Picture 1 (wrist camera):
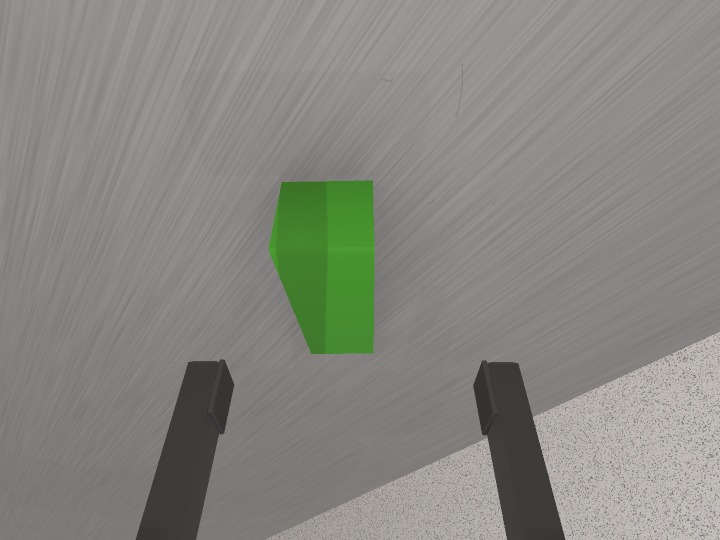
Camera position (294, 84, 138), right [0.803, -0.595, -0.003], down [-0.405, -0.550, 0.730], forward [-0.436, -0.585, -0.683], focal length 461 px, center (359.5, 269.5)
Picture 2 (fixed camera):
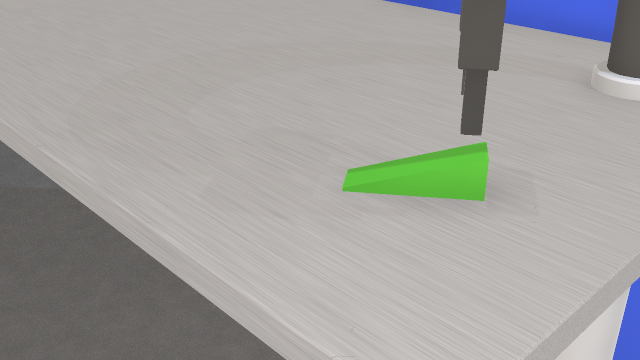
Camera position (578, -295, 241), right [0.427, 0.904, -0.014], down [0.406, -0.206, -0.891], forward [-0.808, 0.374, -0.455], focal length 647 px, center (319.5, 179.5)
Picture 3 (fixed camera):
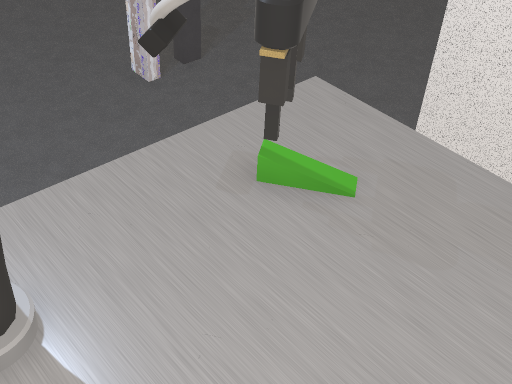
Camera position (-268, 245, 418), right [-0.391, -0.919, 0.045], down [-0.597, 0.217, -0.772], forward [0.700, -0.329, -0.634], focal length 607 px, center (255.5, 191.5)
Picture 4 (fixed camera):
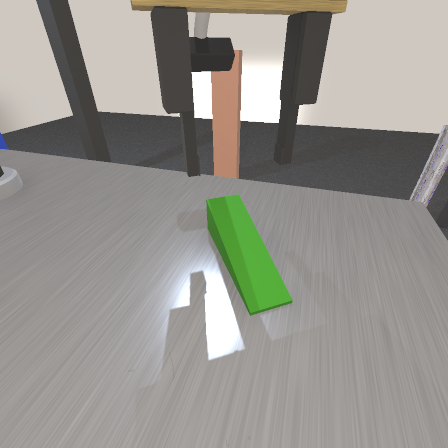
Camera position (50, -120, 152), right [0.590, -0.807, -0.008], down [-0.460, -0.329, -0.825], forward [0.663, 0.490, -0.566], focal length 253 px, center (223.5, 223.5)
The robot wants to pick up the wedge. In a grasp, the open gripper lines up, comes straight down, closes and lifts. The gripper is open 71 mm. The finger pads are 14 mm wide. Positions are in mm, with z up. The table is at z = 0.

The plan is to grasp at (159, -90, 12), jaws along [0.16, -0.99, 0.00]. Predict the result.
The fingers miss it, and close on air.
